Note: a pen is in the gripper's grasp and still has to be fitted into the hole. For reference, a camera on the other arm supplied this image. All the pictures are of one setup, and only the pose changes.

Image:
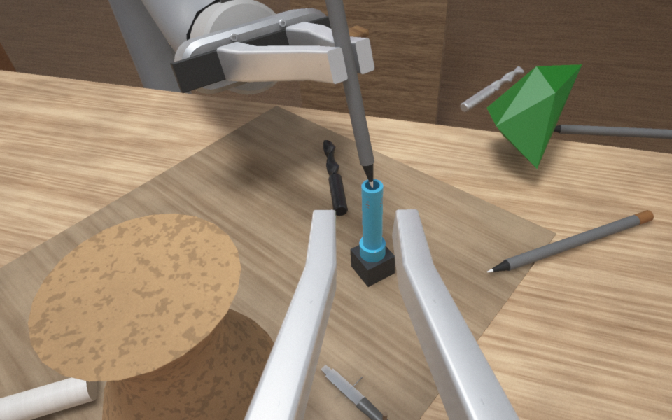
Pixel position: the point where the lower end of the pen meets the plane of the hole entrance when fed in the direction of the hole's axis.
(372, 190)
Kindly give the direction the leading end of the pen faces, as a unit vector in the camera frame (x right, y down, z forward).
[0.22, 0.86, 0.46]

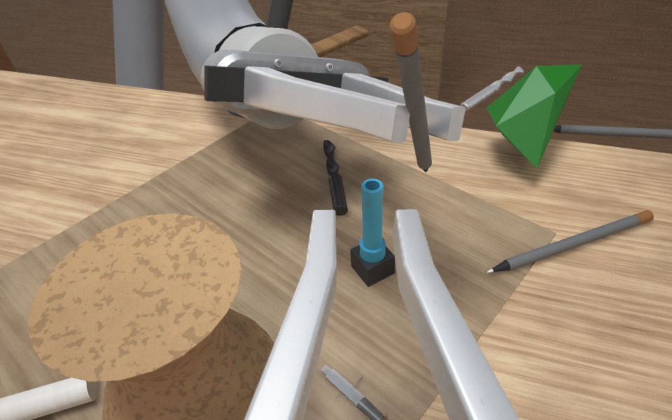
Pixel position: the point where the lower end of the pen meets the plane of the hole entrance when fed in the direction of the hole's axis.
(425, 174)
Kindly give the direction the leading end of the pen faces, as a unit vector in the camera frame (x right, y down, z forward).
[0.23, 0.27, 0.93]

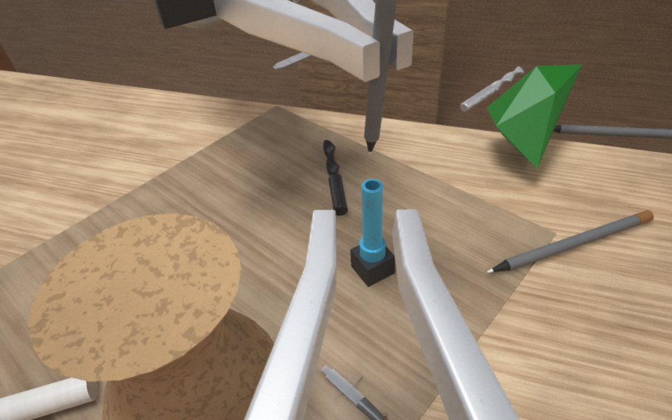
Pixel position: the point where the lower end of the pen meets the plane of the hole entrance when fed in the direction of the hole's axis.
(370, 183)
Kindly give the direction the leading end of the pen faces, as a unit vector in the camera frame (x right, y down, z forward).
[-0.01, 0.52, 0.85]

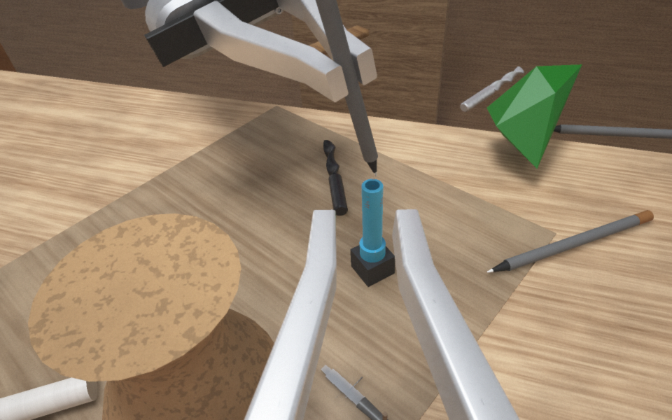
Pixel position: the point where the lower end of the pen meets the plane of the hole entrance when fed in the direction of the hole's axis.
(376, 184)
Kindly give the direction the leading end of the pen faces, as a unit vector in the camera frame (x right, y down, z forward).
[0.25, 0.61, 0.75]

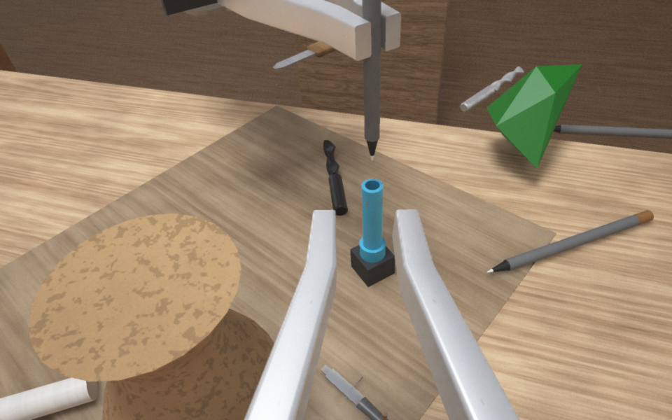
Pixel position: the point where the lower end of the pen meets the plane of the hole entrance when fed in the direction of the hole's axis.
(372, 185)
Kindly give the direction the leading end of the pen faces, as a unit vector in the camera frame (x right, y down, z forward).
[0.06, 0.72, 0.69]

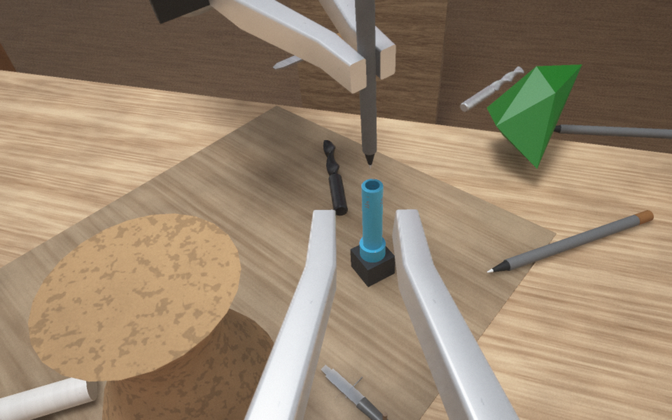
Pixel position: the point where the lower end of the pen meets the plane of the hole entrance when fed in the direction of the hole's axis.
(370, 179)
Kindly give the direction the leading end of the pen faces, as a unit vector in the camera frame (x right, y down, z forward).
[0.08, 0.59, 0.81]

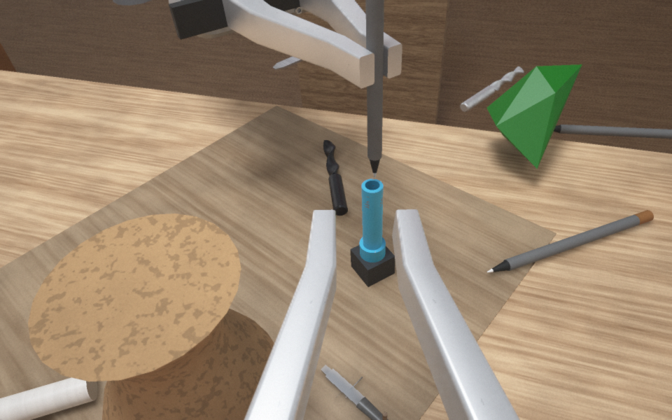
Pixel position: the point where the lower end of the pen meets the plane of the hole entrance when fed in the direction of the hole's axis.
(374, 179)
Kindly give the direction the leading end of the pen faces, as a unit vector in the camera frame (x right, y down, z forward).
[0.06, 0.72, 0.69]

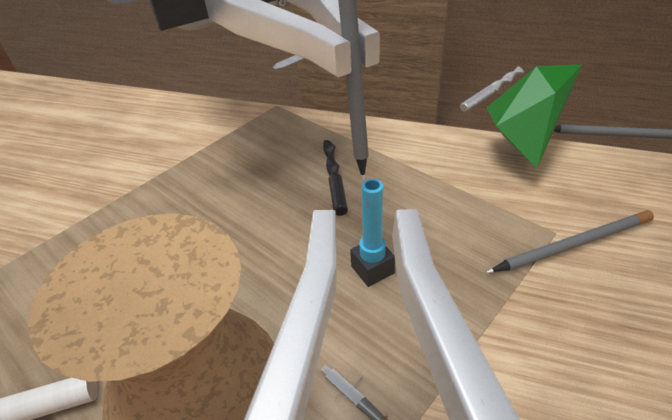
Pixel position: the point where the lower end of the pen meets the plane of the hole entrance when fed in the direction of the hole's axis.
(363, 189)
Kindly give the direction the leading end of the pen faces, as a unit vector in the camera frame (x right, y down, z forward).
[0.11, 0.81, 0.57]
